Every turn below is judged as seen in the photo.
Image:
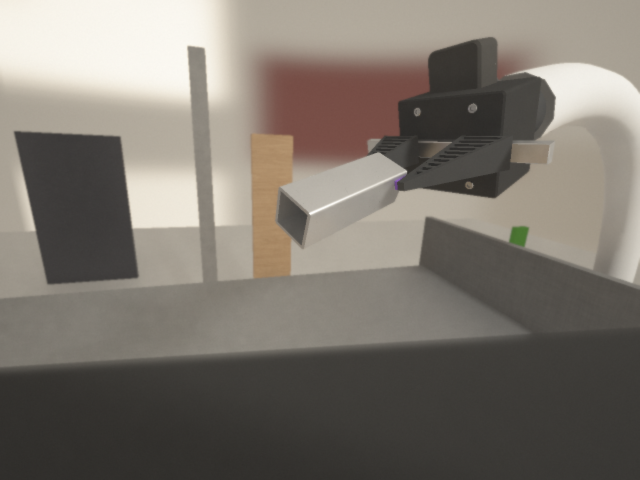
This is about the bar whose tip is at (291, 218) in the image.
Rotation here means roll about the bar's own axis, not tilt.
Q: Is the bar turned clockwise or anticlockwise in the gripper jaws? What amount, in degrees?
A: Clockwise, 27°
